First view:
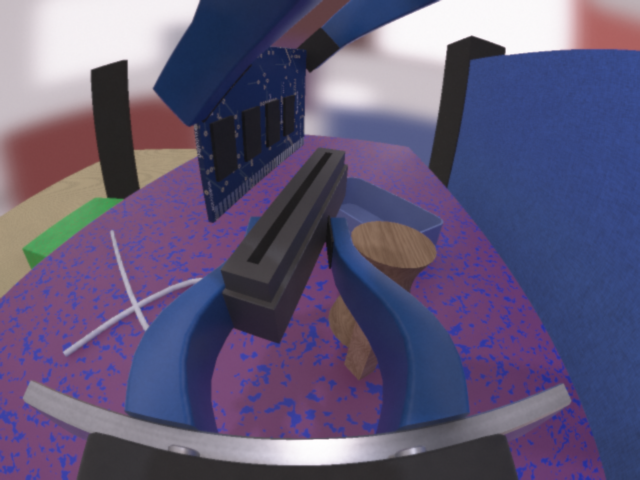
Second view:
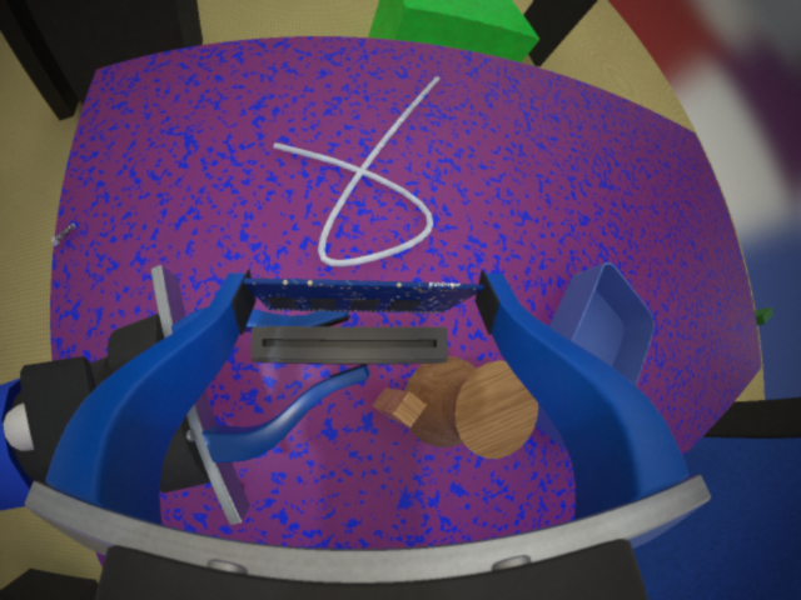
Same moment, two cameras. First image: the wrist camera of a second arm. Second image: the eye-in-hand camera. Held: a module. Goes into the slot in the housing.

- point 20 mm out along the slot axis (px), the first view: [301, 132]

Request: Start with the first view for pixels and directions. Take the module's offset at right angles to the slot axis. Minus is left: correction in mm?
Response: 10.7 mm

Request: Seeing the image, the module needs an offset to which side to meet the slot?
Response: The right
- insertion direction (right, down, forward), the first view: [-0.01, 0.76, 0.65]
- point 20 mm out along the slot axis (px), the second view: [348, 339]

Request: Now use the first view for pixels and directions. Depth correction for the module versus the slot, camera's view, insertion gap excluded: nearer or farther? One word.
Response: nearer

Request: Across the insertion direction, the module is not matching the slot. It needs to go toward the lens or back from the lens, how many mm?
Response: Toward the lens, 8.0 mm.
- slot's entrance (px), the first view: [301, 190]
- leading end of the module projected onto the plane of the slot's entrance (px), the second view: [356, 311]

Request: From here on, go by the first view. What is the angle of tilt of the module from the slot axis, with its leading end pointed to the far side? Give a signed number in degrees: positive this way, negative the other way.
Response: -3
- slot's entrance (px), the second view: [349, 343]
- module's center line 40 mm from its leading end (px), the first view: [266, 53]
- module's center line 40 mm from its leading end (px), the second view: [367, 285]
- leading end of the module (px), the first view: [269, 171]

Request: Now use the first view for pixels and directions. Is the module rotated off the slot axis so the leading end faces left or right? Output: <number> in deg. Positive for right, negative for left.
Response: -1

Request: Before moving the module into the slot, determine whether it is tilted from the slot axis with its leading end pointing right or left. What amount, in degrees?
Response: left, 1°
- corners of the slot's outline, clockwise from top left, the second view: [262, 338], [436, 339], [436, 347], [262, 346]
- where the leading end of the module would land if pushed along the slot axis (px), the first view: [269, 181]
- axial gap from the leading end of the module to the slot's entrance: 3.6 mm
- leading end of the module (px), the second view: [357, 310]

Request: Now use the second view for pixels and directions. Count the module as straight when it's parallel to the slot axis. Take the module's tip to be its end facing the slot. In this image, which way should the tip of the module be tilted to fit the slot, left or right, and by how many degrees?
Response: Right, 4 degrees
